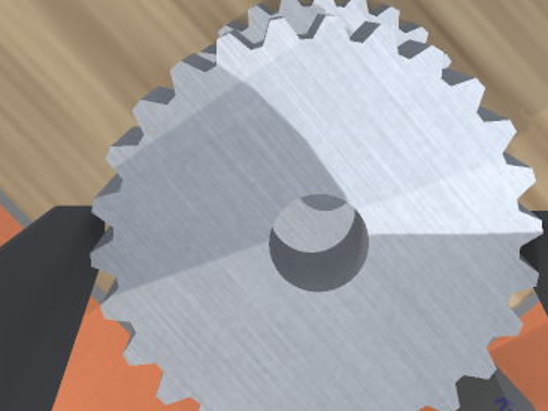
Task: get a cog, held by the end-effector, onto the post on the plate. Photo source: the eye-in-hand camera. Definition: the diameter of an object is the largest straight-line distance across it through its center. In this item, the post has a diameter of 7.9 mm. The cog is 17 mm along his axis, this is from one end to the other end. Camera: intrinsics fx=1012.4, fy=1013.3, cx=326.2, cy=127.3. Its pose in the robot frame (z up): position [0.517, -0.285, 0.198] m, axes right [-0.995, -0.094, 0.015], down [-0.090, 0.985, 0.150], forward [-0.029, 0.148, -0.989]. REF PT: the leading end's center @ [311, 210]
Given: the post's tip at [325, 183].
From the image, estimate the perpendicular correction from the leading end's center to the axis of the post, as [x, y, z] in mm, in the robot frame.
[-1.5, -2.3, 0.0]
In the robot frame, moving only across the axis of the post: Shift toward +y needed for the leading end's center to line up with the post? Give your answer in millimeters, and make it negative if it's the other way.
-2
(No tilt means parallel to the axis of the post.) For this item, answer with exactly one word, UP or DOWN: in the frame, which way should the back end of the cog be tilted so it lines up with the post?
DOWN
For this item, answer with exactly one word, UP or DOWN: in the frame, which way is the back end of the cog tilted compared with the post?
UP
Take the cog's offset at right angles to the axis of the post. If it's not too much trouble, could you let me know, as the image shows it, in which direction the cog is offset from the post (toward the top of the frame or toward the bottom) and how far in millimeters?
Toward the bottom of the frame, 2 mm
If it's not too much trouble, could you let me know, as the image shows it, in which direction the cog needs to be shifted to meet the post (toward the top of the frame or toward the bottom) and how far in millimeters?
Toward the top of the frame, 2 mm
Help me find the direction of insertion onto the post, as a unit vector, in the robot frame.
[0.00, 0.00, -1.00]
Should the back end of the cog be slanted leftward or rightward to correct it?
It should be slanted leftward.
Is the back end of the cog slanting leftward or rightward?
It slants rightward.
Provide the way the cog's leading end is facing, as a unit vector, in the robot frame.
[0.04, 0.03, -1.00]
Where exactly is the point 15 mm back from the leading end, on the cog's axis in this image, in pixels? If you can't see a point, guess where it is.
[318, 238]
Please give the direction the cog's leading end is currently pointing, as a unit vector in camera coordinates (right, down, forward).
[-0.06, -0.12, 0.99]
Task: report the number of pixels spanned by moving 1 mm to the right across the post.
7.9
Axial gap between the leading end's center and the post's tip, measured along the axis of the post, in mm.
Hard to tell from nearly end-on: roughly 0 to 14 mm. A side view would settle it.
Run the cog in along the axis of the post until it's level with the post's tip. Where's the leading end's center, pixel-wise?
[311, 200]
